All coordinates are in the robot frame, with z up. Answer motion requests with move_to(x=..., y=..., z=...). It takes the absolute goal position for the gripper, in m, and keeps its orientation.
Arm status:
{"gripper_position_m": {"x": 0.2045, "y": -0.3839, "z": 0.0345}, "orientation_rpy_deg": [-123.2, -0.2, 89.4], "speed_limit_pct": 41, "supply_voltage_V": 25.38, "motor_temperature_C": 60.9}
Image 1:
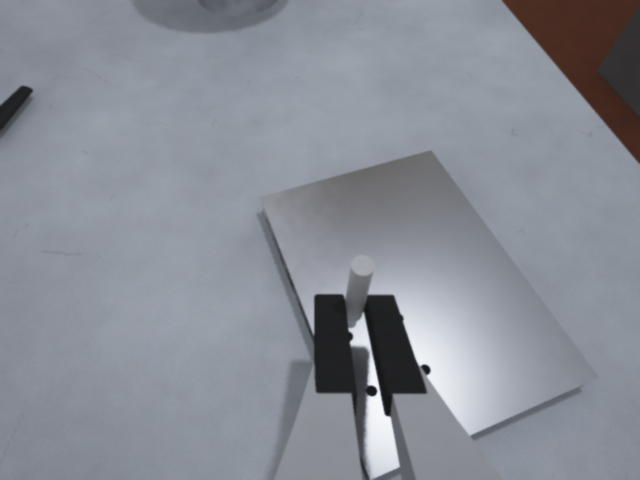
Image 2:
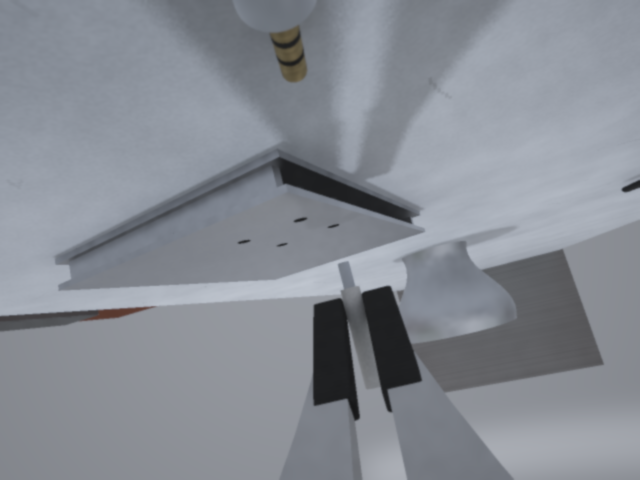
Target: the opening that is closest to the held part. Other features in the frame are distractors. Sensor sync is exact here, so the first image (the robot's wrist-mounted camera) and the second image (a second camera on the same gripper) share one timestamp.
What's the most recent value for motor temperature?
60.9 C
